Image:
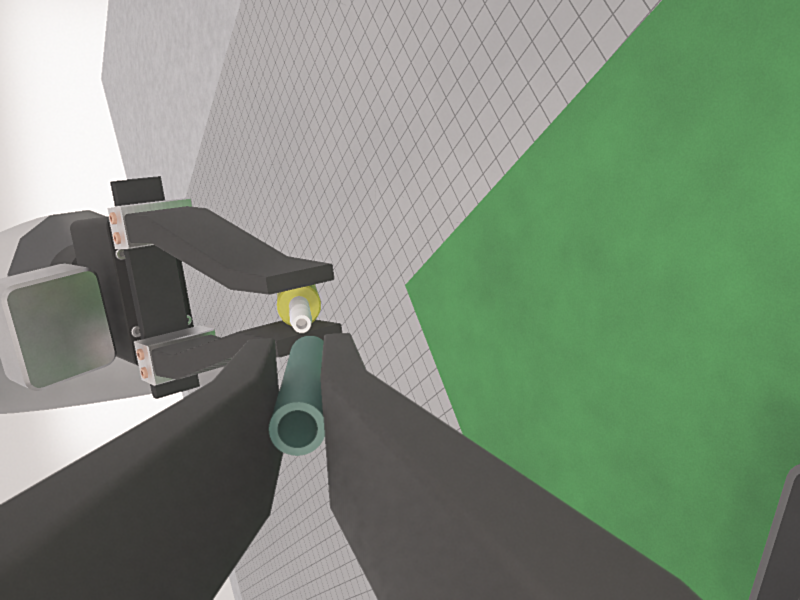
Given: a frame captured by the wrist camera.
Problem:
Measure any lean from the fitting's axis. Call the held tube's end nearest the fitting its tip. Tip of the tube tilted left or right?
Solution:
Right
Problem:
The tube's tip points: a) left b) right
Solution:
b
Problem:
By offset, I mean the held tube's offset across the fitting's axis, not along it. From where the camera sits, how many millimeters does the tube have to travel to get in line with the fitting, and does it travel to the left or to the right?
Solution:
1.2 mm, to the left
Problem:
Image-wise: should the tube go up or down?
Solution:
Up
